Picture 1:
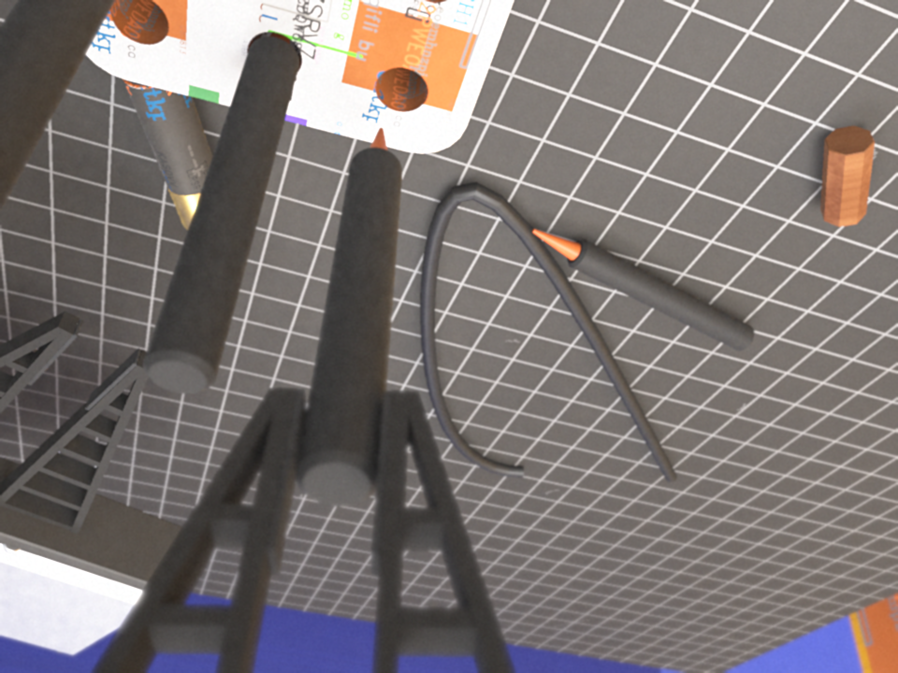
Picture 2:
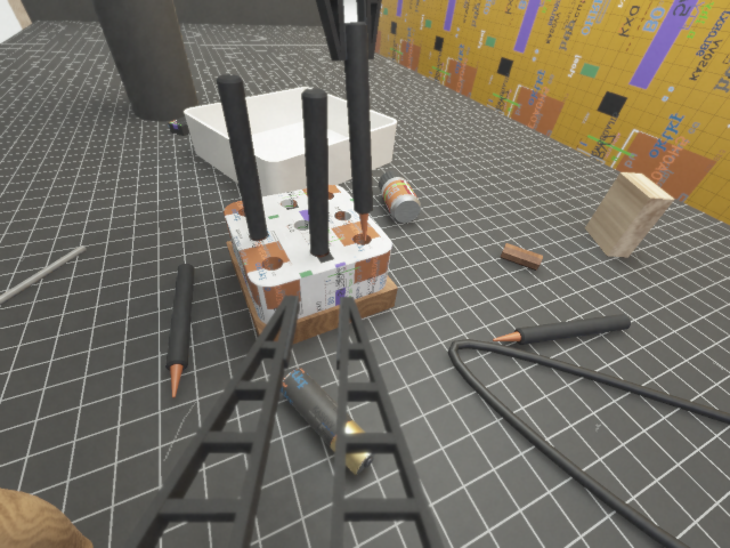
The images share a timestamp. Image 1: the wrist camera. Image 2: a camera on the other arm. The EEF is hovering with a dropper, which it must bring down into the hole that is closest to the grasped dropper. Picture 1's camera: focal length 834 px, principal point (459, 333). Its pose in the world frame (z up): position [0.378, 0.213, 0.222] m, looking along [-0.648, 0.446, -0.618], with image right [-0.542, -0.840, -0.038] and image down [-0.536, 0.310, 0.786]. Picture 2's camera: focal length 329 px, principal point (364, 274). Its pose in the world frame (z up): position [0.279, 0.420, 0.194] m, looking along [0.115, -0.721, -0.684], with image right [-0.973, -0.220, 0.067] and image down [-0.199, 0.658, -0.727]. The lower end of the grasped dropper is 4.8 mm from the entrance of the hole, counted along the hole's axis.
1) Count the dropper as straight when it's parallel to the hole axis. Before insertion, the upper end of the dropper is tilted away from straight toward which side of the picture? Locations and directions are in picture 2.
Left
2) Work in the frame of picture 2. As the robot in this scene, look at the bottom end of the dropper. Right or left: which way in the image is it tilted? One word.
right
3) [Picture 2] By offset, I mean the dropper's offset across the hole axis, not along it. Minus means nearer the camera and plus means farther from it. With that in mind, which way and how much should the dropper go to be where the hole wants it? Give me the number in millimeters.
+7 mm
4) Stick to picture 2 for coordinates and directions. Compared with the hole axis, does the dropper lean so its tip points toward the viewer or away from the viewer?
toward
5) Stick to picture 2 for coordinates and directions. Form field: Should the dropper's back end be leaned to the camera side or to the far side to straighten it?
The back end should be leaned 11° to the camera side.
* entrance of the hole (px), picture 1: (401, 90)
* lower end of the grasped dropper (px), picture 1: (381, 129)
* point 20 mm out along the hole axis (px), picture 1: (392, 158)
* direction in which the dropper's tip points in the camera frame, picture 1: [-0.02, -0.64, 0.77]
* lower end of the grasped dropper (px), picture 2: (365, 240)
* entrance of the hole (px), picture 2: (362, 239)
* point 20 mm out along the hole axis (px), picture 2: (364, 207)
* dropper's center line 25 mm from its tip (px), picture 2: (362, 192)
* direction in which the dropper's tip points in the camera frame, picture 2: [0.04, 0.84, 0.53]
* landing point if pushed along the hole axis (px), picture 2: (364, 247)
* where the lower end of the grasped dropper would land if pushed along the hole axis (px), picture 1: (383, 114)
